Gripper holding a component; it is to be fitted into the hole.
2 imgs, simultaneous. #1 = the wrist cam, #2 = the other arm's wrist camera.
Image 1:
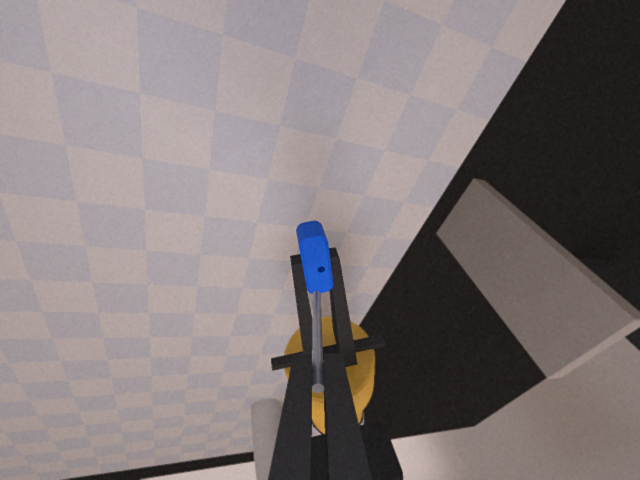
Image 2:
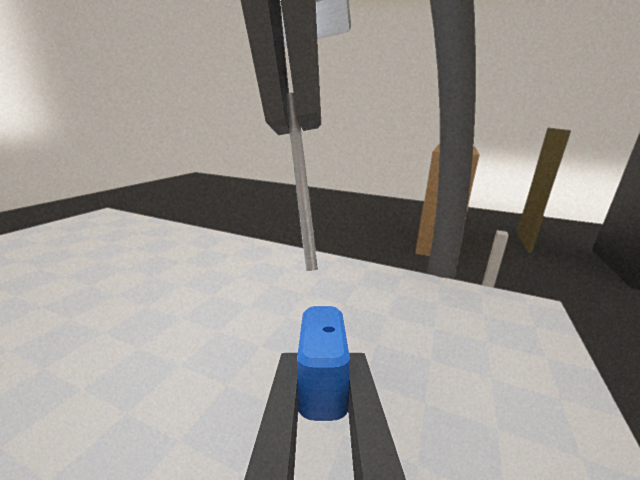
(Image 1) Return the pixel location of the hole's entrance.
[321, 269]
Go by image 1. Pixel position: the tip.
[316, 294]
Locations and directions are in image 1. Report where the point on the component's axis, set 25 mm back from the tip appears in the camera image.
[317, 322]
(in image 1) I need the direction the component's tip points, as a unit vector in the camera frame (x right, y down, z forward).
[-0.02, -0.35, 0.94]
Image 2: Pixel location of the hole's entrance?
[328, 329]
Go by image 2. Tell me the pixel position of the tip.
[312, 270]
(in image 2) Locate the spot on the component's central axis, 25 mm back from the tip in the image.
[303, 199]
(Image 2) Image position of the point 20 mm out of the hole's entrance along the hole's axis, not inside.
[329, 276]
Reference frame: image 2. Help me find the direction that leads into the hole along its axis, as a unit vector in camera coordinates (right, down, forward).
[0.00, 0.98, 0.21]
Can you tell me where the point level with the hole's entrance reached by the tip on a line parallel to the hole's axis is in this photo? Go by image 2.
[312, 327]
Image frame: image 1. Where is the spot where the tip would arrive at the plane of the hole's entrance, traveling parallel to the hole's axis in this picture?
[311, 269]
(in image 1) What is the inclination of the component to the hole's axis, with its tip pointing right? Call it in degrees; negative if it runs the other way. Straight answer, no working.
+6
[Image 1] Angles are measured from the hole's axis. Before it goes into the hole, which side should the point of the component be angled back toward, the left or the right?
It should be angled back toward the left.
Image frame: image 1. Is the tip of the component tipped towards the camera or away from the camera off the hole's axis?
Away
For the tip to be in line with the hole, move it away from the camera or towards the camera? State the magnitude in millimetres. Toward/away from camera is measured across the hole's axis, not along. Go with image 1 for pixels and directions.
1.9 mm away
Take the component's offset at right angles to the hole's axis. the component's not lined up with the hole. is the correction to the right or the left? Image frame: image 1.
to the right
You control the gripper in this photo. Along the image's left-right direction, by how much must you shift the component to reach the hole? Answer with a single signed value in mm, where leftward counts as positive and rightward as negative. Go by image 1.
-5.9 mm
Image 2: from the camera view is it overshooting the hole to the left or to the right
to the left
